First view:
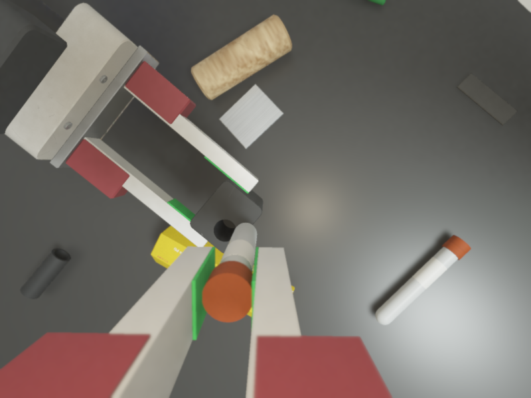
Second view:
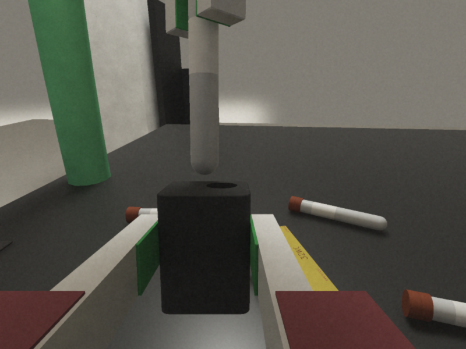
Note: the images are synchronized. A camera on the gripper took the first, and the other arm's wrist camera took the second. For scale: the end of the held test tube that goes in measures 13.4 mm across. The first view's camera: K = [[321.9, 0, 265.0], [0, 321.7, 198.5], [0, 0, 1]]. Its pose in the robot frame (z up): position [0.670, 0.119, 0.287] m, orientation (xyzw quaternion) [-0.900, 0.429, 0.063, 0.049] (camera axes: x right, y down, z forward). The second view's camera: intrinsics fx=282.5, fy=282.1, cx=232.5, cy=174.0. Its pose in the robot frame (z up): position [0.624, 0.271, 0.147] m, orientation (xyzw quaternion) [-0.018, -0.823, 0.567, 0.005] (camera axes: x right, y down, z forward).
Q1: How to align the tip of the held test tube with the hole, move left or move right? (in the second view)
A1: right
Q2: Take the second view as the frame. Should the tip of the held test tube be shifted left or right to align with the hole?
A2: right
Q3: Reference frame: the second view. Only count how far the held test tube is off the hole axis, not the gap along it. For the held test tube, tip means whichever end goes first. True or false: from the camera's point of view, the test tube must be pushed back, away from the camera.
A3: False
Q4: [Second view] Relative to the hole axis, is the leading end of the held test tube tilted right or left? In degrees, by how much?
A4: 0°
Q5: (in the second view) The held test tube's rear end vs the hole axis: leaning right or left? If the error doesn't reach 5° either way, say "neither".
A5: neither
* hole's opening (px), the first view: [225, 230]
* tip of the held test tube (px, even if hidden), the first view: [246, 231]
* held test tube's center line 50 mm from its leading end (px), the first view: [239, 256]
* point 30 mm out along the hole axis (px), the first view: [217, 242]
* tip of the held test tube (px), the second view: [204, 174]
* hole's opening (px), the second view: [221, 185]
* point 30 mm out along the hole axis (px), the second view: [221, 117]
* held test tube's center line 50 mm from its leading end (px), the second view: [203, 65]
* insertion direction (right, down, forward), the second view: [0.00, 0.99, 0.15]
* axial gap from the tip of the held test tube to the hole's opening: 3.4 mm
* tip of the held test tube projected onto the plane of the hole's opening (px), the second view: [205, 181]
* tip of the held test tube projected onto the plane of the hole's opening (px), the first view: [246, 230]
